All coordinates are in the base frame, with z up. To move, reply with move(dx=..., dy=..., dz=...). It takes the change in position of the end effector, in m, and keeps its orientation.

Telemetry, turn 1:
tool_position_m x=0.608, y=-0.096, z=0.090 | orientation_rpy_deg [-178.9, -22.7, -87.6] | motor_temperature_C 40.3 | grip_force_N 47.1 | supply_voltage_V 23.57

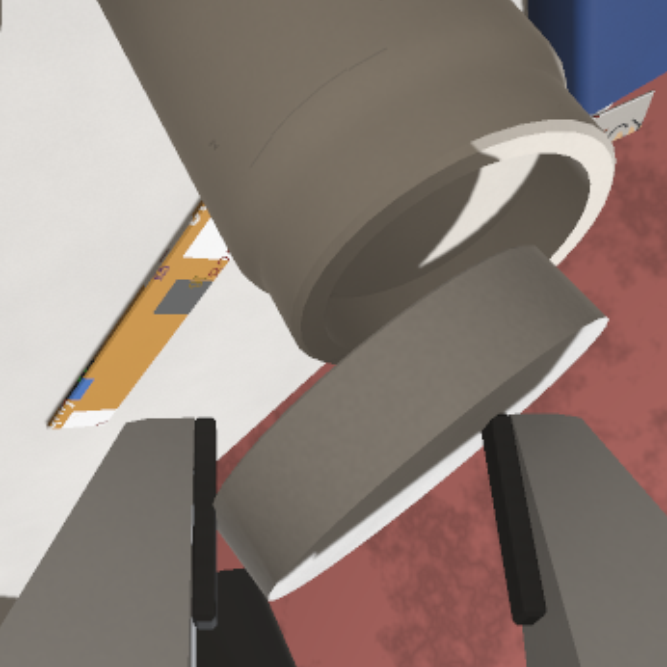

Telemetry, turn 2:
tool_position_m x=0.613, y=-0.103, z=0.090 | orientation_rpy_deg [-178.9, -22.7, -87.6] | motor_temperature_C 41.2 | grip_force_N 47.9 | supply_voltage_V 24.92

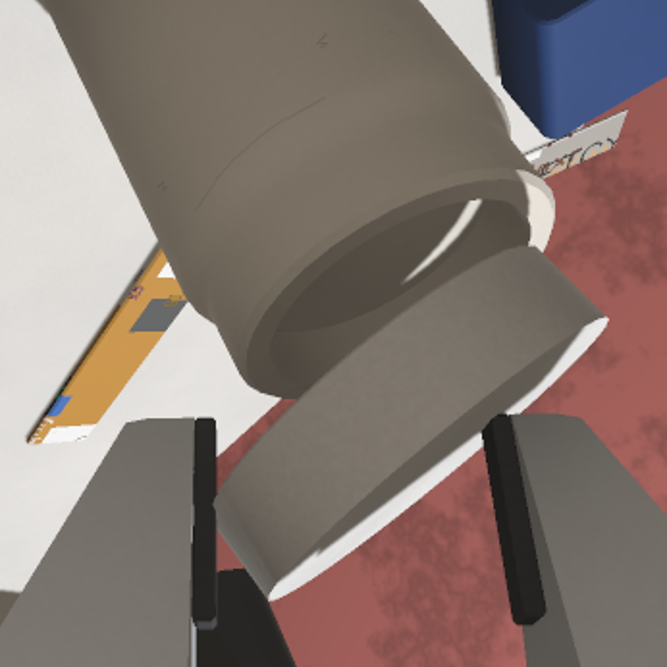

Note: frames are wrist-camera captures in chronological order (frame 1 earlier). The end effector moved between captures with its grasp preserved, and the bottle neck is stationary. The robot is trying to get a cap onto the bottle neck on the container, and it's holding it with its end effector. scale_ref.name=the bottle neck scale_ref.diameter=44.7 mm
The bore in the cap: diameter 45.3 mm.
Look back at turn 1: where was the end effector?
x=0.608, y=-0.096, z=0.090

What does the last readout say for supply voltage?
24.92 V

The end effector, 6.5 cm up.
move(dx=0.000, dy=0.000, dz=0.065)

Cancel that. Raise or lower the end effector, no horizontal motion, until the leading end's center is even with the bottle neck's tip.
move(dx=0.000, dy=0.000, dz=-0.010)
